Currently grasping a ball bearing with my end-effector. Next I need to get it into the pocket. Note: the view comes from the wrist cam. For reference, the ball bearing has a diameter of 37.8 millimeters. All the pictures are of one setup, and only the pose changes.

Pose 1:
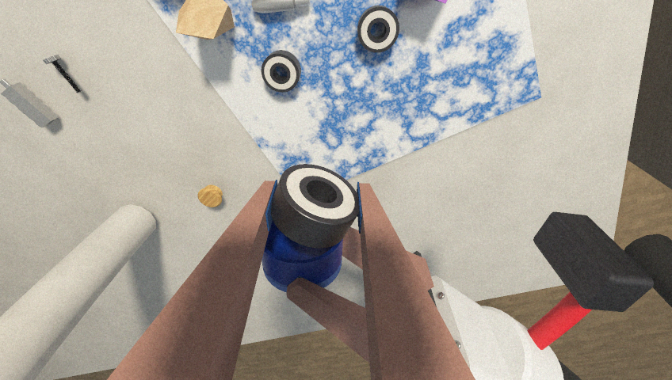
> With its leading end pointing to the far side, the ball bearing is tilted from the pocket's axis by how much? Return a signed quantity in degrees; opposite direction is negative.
6.0

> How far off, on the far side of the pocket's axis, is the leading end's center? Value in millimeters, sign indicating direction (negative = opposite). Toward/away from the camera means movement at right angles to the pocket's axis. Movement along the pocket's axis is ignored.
-3.4

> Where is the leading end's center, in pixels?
[310, 215]

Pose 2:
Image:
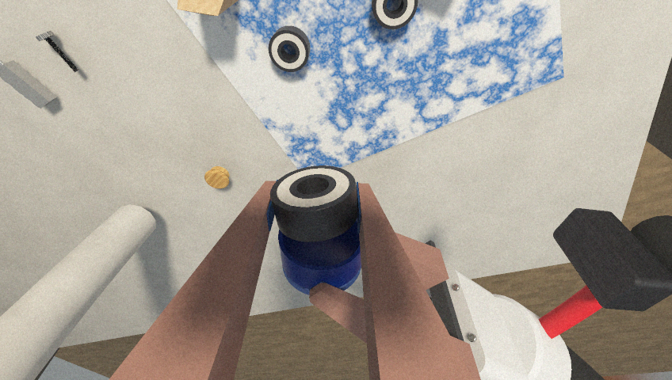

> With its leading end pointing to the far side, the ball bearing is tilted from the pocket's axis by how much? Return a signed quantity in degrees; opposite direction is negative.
-9.6

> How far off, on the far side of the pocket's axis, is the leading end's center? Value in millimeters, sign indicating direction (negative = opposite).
1.2

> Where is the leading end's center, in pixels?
[317, 214]

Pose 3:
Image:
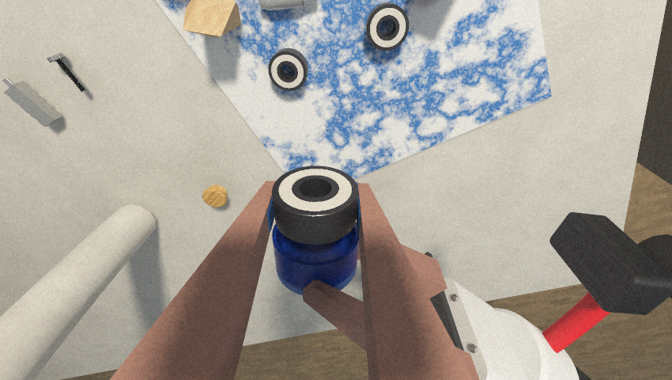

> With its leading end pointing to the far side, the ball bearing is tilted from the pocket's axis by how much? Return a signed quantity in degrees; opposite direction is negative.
0.0

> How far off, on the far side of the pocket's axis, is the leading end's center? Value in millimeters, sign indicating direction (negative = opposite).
0.0

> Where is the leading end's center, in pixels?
[315, 215]

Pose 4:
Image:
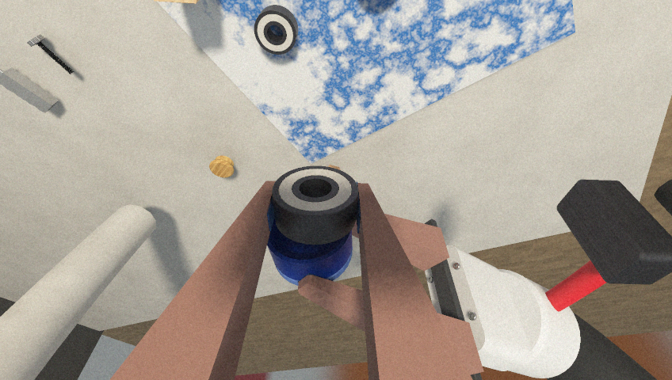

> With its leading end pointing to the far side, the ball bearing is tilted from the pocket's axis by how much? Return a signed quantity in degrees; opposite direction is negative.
-9.2

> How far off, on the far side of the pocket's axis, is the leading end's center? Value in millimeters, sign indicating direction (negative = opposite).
-1.1

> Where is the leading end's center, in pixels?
[315, 215]
